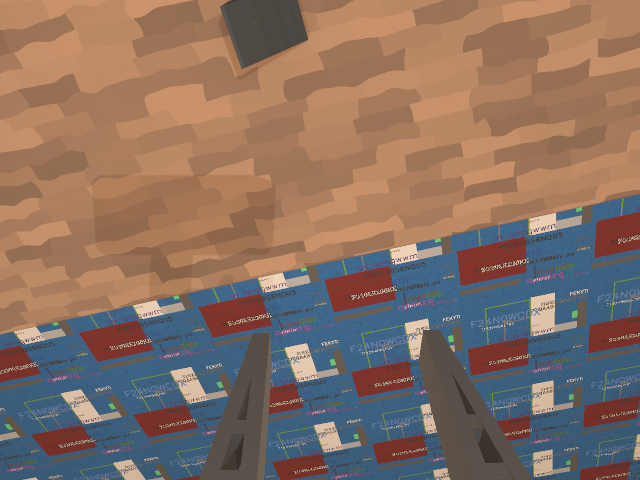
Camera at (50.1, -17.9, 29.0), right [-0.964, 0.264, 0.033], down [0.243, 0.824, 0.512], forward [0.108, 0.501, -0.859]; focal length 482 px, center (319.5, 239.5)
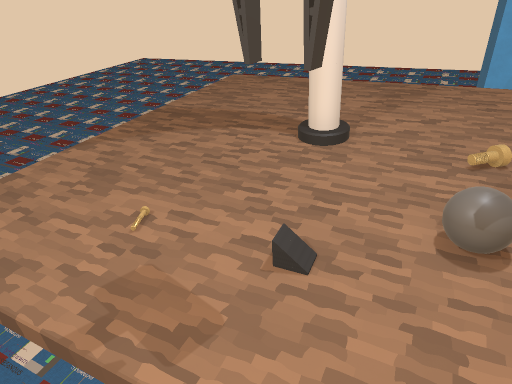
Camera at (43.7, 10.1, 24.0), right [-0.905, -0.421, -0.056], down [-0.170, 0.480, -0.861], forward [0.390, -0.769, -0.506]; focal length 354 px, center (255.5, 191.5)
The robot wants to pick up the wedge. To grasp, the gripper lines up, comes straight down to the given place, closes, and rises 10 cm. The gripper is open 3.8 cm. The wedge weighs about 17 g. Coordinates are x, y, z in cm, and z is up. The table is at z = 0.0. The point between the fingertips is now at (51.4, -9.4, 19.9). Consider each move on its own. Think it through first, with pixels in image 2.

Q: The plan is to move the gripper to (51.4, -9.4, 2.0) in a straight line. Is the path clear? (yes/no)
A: Path of the gripper's tip: (281, 65) to (285, 291)
Height above the table: 19.9 cm to 2.0 cm
Nothing is in the way.
Answer: yes

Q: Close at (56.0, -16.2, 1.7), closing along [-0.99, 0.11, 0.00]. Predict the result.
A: Open fingertips: (251, 230) and (284, 240)
Their height above the table: 1.7 cm
Way in: a finger hits the wedge at (281, 233).
Answer: A finger hits the wedge on the way in.

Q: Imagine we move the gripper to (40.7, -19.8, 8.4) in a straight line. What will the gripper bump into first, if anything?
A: Path of the gripper's tip: (281, 65) to (448, 186)
Height above the table: 19.9 cm to 8.4 cm
Nothing is in the way.
Answer: Nothing
